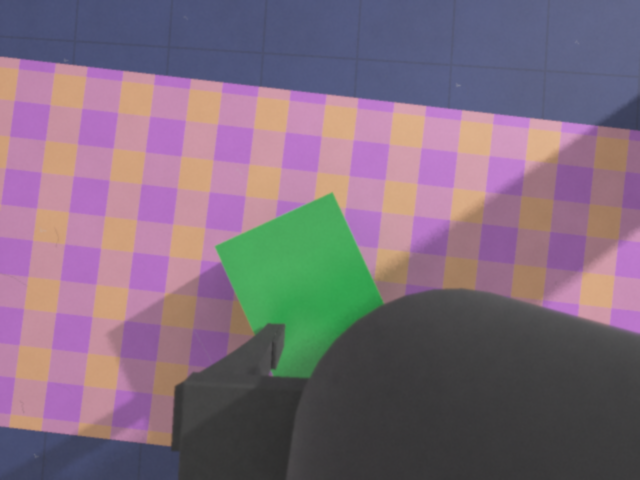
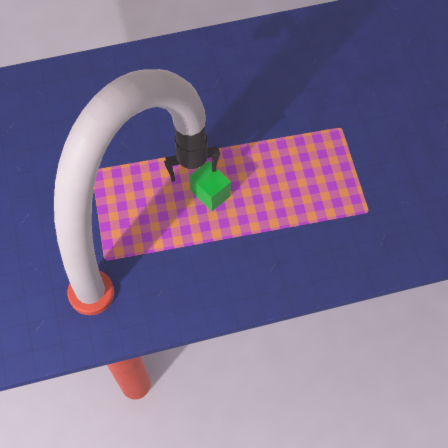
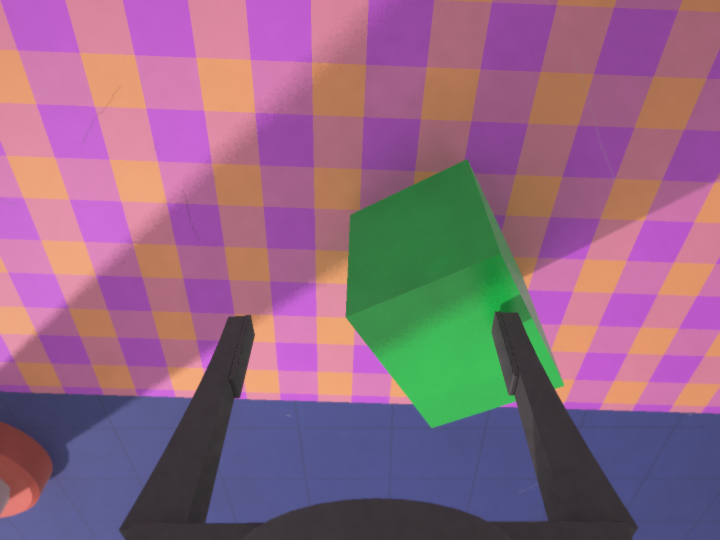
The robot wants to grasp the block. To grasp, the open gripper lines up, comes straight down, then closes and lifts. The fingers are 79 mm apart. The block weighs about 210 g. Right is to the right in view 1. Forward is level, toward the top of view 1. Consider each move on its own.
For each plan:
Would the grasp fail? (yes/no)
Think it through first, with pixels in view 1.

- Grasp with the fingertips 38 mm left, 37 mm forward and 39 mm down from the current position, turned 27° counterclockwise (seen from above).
Open fingertips: (226, 280) and (365, 217)
Their height above the table: 26 mm
Way in: clear.
The fingers overlap it by 38 mm from their tips.
Width at the pads: 53 mm
Once gripped, the pads press on it head-on.
Weight: about 210 g
Center of mass: (310, 285), 20 mm horizontally from the middle of where it's gripped
The pads can hold that.
Answer: no

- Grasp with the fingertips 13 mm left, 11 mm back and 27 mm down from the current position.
Open fingertips: (264, 342) and (427, 351)
Their height above the table: 39 mm
Way in: clear.
The fingers overlap it by 25 mm from their tips.
They meet a corner or a slope.
That's too steep for friction to hold.
Answer: yes
